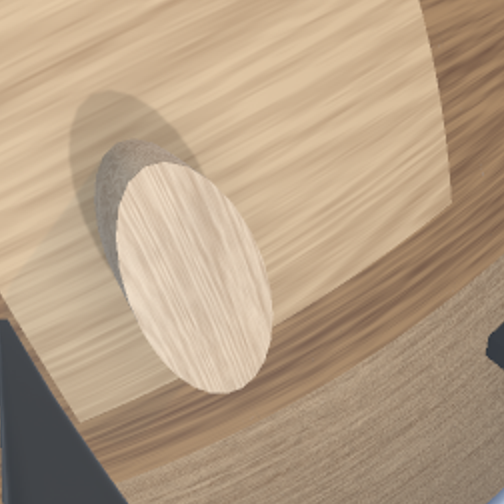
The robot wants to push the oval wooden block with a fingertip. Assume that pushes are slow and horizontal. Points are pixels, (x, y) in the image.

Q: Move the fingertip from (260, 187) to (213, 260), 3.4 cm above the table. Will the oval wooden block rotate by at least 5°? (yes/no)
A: no

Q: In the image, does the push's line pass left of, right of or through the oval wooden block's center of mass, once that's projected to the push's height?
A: Through it

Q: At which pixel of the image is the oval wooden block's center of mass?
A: (187, 274)

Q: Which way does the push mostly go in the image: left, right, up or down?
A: down
